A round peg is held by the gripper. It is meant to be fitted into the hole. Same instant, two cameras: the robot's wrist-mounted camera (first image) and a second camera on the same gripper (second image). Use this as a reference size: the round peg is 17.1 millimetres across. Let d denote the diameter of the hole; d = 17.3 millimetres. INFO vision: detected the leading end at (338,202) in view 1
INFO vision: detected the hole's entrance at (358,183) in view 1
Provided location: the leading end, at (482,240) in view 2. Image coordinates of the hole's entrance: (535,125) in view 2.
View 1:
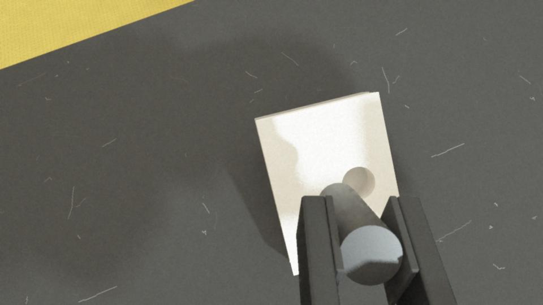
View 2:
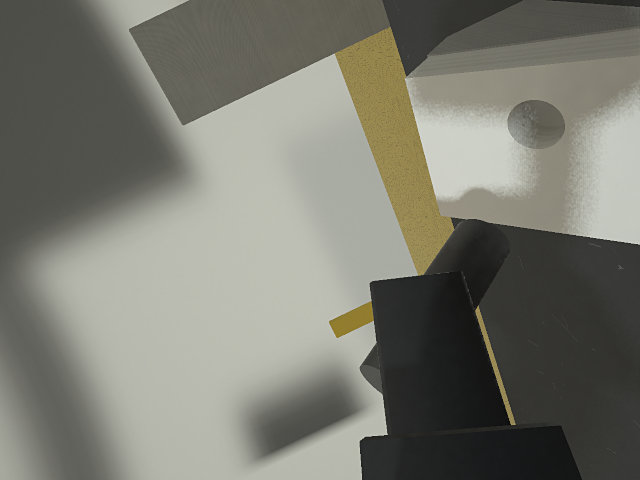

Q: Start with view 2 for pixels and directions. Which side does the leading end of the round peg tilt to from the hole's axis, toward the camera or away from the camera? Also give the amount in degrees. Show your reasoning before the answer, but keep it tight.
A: If it were straight, the round peg would be seen about 49° from end-on
It's seen about 52° from end-on
Its back end leans 52 - 49 = 3° away from the camera, so its leading end points toward the camera
=> toward, 3 deg

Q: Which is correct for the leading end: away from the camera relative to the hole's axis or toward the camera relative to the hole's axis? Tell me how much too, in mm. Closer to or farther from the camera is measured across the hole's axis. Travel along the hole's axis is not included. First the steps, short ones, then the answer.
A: View 2: leading end at (482,240), hole at (535,125)
View 1: leading end at (338,202), hole at (358,183)
Let g be the gap along the axis, d the offset away from view 2's camera, and s the offset to the right in view 2
s ≈ 6.5 mm
In view 2 it looks 34.7 mm out along the axis: 0.57 g + 0.82 d - 0.03 s = 34.7
In view 1 it looks -1.4 mm out along the axis: 0.33 g - 0.89 d + 0.3 s = -1.4
Solving: g = 36.4 mm, d = 17.3 mm
=> away, 17.3 mm

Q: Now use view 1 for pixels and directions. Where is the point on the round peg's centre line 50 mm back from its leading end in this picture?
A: (366,249)

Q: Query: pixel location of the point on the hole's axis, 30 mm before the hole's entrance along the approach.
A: (377,197)

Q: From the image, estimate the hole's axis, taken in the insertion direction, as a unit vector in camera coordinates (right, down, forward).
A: [-0.04, -0.13, 0.99]

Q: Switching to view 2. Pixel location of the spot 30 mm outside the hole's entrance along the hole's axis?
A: (495,180)

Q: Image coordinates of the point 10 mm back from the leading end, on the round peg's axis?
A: (467,263)

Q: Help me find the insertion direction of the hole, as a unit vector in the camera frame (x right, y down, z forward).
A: [0.60, -0.64, 0.47]

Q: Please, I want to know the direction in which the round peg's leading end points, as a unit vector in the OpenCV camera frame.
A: [0.59, -0.68, 0.43]

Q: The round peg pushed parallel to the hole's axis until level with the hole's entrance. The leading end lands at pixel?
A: (527,172)

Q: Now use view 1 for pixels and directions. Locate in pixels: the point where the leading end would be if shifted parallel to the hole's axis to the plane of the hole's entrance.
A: (322,184)

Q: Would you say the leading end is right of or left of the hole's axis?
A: left
